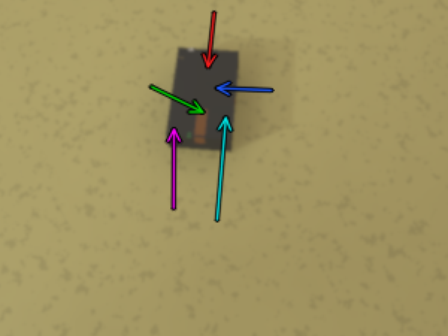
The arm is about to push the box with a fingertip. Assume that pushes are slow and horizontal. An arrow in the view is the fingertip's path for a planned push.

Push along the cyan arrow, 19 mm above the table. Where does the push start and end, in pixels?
From [217, 220] to [225, 117]

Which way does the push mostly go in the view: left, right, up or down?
up

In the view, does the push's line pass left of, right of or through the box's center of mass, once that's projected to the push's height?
Right of it

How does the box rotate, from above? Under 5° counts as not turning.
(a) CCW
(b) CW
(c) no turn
a
